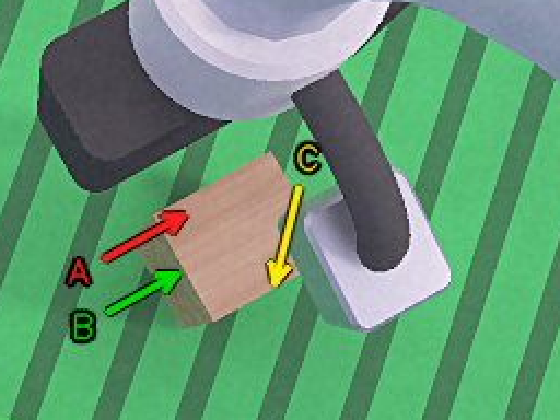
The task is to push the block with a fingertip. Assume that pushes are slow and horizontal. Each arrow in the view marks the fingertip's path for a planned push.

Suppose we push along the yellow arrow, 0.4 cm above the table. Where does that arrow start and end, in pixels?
From (298, 188) to (275, 282)

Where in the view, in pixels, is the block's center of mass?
(222, 247)

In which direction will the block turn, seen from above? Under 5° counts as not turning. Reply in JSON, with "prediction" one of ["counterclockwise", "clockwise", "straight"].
{"prediction": "clockwise"}
